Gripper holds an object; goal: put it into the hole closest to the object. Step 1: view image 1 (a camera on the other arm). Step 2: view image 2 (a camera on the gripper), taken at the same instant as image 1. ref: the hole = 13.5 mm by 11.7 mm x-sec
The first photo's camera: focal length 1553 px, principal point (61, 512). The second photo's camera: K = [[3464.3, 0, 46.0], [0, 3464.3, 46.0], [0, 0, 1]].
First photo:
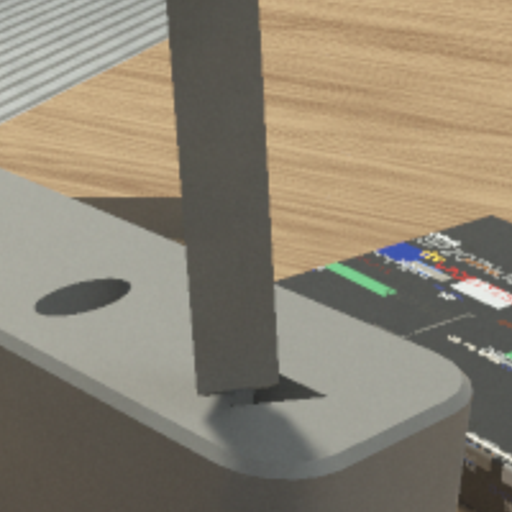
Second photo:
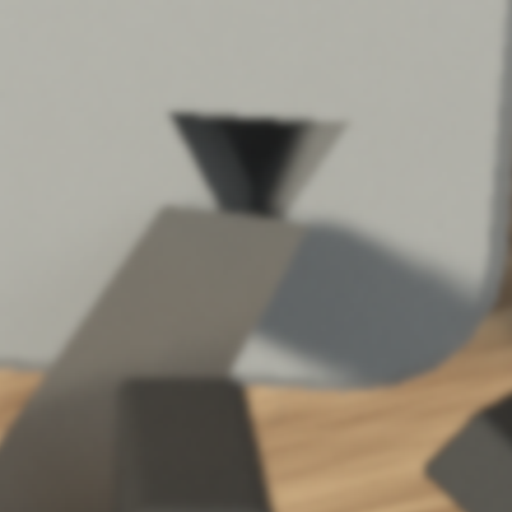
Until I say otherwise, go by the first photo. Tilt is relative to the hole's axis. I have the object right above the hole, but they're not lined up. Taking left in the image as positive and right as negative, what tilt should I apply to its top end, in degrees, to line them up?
-6.1°

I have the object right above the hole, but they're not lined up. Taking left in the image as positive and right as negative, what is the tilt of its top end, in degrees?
6.1°

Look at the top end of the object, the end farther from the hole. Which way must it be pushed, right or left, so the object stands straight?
Right

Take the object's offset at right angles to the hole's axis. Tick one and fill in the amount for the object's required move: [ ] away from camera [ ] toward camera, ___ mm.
Away from camera, 3.5 mm

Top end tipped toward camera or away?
away

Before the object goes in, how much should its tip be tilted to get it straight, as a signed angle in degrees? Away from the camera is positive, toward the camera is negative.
+6.0°

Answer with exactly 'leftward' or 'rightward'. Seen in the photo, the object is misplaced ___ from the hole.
leftward

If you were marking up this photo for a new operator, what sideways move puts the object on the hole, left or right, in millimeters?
Right, 5.0 mm

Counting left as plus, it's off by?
5.0 mm
